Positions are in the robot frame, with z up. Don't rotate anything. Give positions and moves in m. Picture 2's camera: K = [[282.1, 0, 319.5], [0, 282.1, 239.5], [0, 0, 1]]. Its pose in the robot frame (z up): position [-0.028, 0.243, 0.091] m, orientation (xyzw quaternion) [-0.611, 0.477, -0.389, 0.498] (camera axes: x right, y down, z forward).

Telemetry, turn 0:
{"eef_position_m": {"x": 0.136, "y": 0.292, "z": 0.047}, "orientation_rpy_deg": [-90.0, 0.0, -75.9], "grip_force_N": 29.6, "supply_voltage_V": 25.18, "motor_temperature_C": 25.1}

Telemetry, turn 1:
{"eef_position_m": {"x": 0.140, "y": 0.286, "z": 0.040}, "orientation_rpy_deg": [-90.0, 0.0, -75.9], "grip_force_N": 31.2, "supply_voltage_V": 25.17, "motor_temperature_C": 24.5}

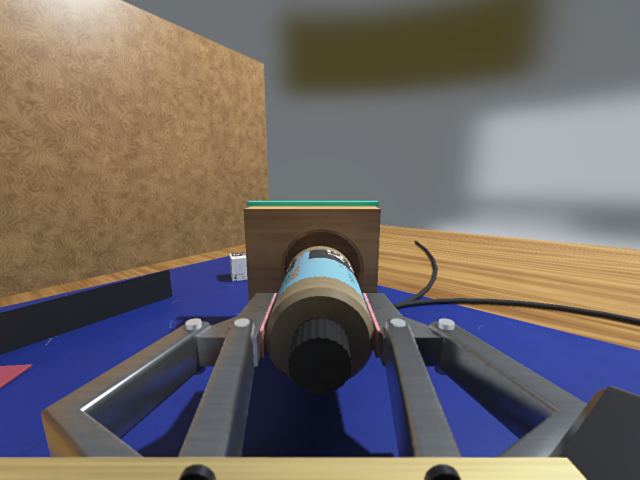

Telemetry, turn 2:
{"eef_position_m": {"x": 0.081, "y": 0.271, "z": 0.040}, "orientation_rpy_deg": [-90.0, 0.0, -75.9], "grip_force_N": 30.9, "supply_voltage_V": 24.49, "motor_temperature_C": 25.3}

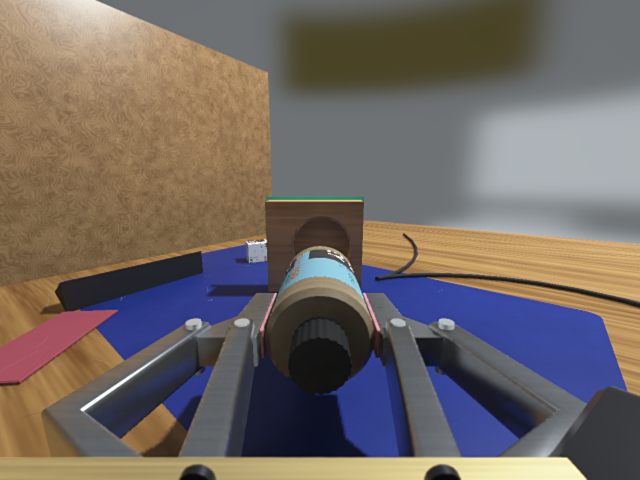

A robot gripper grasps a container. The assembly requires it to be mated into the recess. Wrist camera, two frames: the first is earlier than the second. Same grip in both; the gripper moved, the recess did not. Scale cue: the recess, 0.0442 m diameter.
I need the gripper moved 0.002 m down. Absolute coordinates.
{"x": 0.081, "y": 0.271, "z": 0.038}
